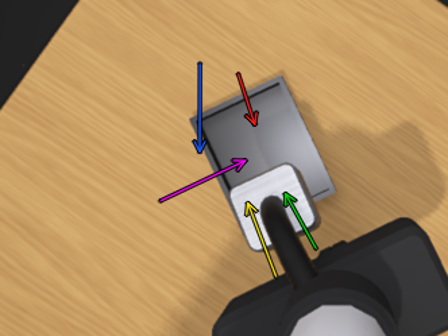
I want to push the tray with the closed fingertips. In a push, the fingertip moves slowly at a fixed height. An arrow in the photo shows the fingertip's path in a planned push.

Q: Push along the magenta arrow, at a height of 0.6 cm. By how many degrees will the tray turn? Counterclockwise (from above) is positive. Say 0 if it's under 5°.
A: 0

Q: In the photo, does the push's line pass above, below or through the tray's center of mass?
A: Through it

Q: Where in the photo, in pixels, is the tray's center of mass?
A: (264, 155)

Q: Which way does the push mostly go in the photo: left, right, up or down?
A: right

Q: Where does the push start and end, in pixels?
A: From (160, 200) to (245, 160)
